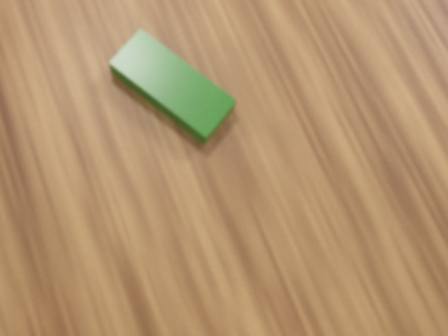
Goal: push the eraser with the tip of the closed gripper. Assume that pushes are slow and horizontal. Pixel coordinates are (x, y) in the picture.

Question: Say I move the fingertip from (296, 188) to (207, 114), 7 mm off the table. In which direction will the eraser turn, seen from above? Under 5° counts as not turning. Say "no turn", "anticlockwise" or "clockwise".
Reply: no turn
